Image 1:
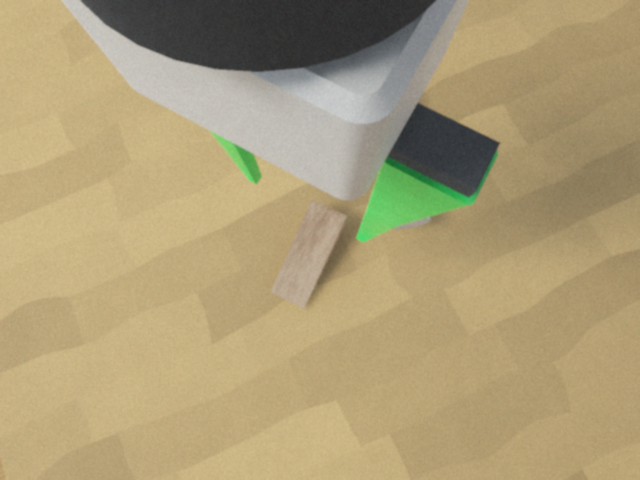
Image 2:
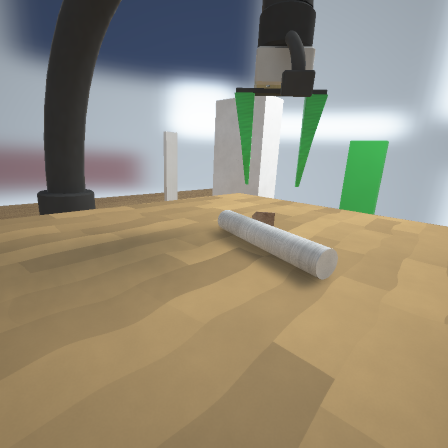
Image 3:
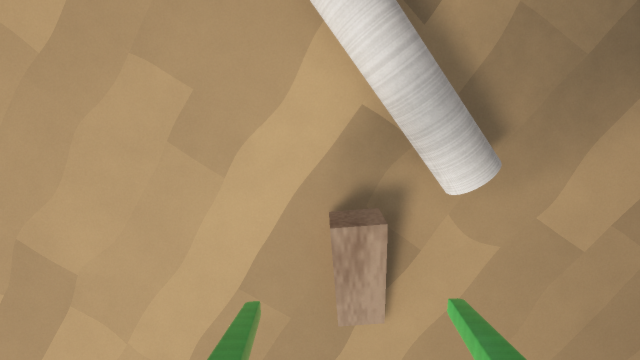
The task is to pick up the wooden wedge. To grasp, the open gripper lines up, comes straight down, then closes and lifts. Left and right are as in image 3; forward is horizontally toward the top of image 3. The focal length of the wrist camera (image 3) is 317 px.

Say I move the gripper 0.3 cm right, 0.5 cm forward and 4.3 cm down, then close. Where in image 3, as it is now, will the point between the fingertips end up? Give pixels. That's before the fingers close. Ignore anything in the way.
(352, 241)

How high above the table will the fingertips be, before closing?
1.6 cm

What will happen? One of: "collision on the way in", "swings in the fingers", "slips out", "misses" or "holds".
holds

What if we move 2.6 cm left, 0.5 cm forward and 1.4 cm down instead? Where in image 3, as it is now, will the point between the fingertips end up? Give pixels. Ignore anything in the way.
(282, 272)

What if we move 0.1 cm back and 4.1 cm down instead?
(345, 254)
